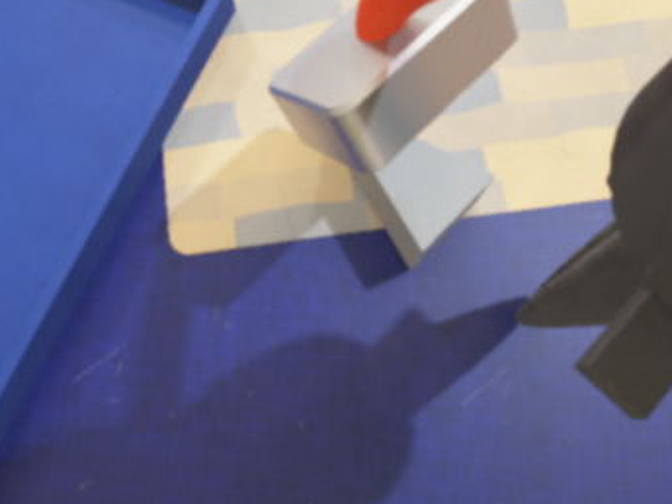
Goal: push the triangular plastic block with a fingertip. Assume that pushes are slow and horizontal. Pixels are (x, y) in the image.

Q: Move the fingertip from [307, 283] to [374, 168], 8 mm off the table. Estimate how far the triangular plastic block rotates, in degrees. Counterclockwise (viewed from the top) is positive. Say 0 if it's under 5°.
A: -36
